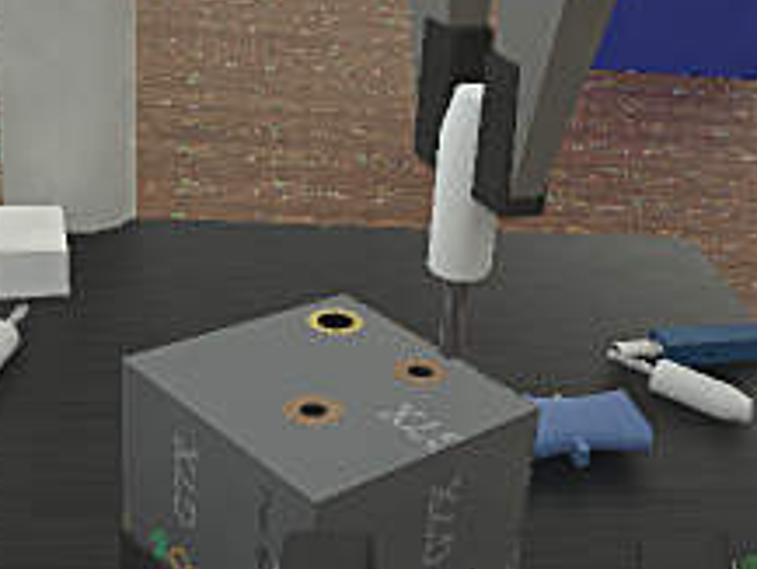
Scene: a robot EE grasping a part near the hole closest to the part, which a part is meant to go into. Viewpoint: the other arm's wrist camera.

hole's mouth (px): (420, 371)
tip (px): (449, 354)
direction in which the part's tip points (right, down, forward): [-0.11, 0.85, 0.51]
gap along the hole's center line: 4.9 mm
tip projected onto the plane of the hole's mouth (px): (446, 379)
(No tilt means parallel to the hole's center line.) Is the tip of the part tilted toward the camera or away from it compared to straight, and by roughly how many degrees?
Away from the camera, 6°
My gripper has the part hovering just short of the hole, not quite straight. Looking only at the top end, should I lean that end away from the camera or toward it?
Away from the camera.
